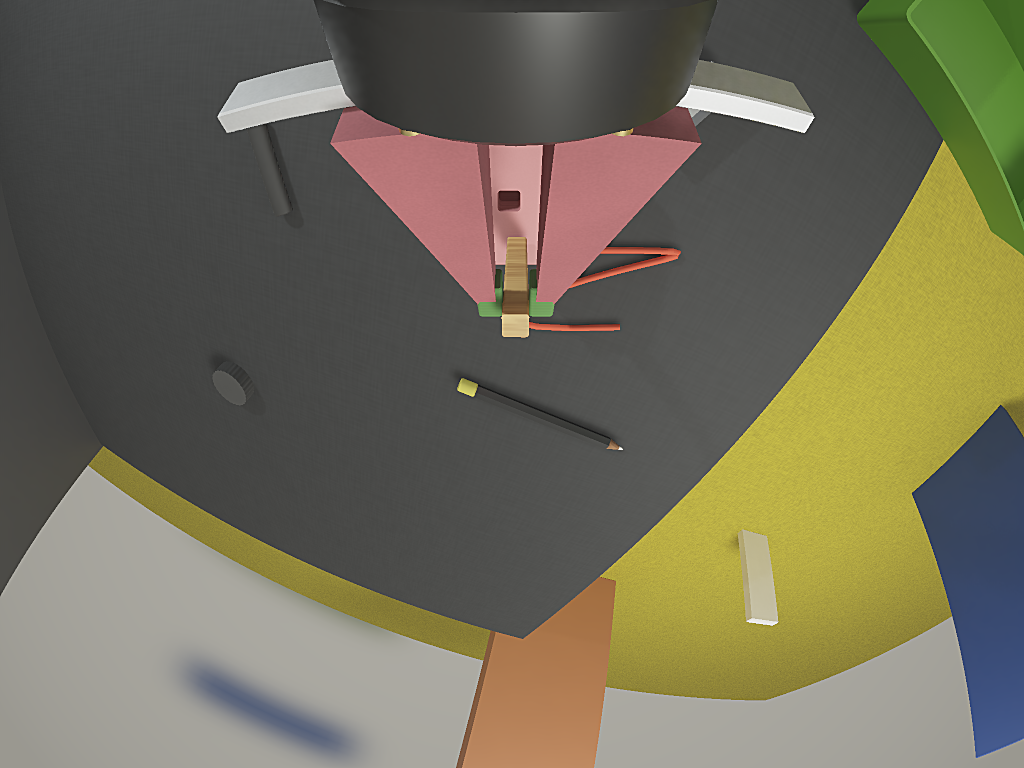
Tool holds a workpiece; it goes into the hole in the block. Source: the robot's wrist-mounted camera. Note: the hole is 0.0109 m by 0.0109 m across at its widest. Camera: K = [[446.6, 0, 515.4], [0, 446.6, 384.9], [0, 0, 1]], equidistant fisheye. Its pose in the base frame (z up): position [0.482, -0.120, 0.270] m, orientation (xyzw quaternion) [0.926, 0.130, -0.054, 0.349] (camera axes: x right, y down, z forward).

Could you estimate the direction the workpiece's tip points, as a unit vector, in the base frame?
[-0.18, -0.04, -0.98]
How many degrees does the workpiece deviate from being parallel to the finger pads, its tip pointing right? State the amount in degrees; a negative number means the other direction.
1
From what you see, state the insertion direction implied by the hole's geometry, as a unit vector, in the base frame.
[-0.18, -0.04, -0.98]
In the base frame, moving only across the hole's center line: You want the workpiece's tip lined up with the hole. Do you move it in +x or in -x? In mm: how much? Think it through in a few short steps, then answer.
Move right ≈ -4.6 mm, along [0.97, 0.17, -0.19]
Move away from the camera ≈ -22.4 mm, along [0.18, -0.98, 0.01]
x: -4.6 × 0.97 + -22.4 × 0.18 = -8.5 mm
Answer: -x, 8.5 mm
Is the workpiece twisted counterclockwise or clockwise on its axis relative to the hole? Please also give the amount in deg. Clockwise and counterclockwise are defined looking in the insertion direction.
0°
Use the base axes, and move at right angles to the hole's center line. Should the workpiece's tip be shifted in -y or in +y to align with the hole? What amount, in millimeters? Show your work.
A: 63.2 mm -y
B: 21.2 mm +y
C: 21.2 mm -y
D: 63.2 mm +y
Move right ≈ -4.6 mm, along [0.97, 0.17, -0.19]
Move away from the camera ≈ -22.4 mm, along [0.18, -0.98, 0.01]
y: -4.6 × 0.17 + -22.4 × -0.98 = 21.2 mm
Answer: B
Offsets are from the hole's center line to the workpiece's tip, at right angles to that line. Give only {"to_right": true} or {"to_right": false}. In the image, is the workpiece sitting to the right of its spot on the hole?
{"to_right": true}
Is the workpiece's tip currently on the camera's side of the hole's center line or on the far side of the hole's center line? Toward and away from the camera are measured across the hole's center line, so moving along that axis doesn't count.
far side
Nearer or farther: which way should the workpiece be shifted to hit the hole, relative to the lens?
Nearer
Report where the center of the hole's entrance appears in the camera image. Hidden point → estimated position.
(508, 201)
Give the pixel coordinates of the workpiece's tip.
(517, 245)
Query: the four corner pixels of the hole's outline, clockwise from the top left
(497, 190), (520, 190), (520, 211), (497, 211)
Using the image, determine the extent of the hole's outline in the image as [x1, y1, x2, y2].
[497, 190, 520, 211]
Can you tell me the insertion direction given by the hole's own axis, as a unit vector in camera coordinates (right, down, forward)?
[0.00, -0.64, 0.76]
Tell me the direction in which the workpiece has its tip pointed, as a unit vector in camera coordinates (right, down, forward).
[0.01, -0.64, 0.77]
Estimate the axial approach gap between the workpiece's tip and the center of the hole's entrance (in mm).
2.6 mm
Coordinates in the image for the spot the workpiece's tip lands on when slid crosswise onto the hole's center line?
(508, 202)
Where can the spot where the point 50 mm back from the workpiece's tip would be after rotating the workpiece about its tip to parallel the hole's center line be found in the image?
(516, 293)
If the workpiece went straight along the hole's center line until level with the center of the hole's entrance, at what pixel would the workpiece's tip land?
(517, 243)
